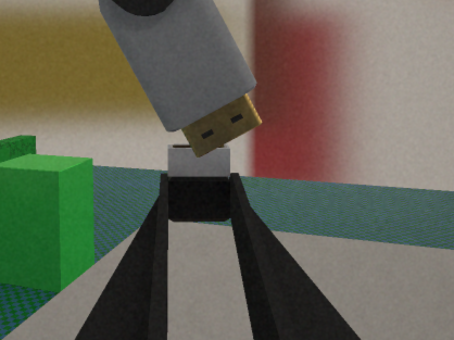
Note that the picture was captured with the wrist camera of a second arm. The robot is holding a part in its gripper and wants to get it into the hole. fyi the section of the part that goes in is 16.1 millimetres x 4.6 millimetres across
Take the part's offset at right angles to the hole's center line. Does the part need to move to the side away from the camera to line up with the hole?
Yes
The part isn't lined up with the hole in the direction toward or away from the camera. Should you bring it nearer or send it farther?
Farther
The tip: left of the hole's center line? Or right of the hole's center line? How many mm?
right, 8.0 mm
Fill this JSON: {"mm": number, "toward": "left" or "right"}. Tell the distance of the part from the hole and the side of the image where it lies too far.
{"mm": 8.0, "toward": "right"}
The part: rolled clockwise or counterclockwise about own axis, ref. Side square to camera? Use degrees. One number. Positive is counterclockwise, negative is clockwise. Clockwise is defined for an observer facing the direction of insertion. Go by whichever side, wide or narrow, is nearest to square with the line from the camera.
0
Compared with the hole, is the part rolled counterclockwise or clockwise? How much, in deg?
0°
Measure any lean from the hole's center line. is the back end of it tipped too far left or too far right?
left
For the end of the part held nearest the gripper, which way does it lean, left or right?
left
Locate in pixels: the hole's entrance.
(198, 146)
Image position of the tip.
(229, 139)
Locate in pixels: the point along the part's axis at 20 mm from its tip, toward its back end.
(185, 59)
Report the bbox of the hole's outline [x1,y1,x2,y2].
[172, 144, 225, 148]
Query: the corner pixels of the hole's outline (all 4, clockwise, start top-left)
(172, 145), (223, 144), (225, 147), (172, 148)
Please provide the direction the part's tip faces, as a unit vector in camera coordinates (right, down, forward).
[0.48, 0.87, 0.08]
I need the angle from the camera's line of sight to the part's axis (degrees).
77°
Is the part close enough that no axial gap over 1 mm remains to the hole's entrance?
no
